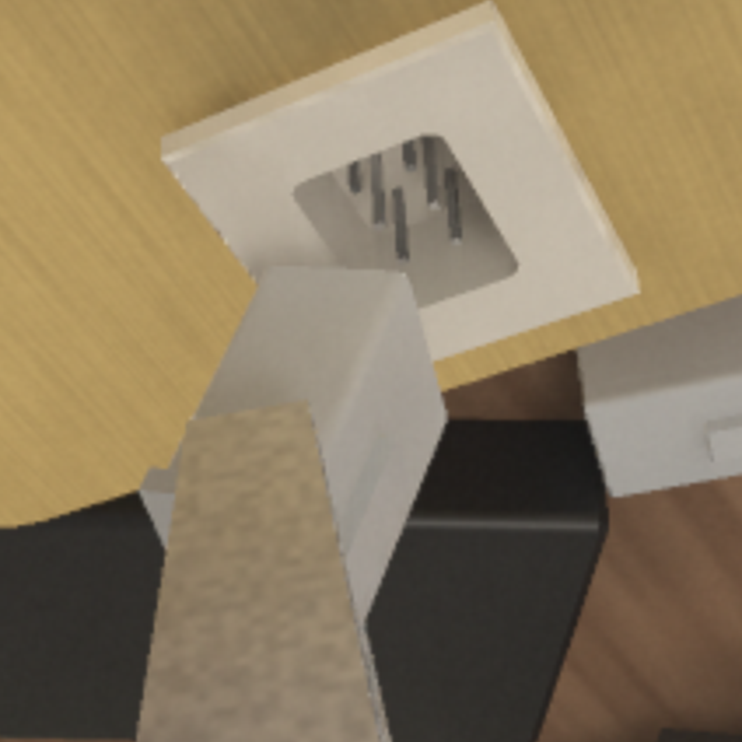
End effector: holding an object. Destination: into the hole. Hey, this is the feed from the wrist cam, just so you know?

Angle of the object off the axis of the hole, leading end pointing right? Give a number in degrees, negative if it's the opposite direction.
20.6
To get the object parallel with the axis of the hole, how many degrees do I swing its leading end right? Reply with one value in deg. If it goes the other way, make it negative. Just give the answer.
-20.6
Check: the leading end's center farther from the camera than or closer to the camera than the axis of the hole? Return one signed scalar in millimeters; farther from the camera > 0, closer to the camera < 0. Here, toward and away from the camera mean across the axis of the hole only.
4.1
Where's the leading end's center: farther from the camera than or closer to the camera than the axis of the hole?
Farther
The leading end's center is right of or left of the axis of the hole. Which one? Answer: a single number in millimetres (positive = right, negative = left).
-4.0
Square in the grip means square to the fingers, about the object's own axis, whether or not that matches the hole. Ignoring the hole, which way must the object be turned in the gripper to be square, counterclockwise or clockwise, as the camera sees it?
It must be turned clockwise in the gripper.
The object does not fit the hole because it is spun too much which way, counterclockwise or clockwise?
clockwise
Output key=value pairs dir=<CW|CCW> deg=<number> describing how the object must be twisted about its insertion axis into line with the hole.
dir=CCW deg=11.3
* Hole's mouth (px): [407, 231]
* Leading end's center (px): [358, 343]
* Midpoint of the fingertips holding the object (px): [279, 522]
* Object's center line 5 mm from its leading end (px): [336, 394]
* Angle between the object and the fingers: 24.0°
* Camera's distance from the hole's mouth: 14.4 cm
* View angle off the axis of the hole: 46.0°
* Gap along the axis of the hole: 6.8 mm
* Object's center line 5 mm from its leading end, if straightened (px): [361, 397]
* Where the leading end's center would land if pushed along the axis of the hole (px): [355, 274]
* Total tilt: 20.7°
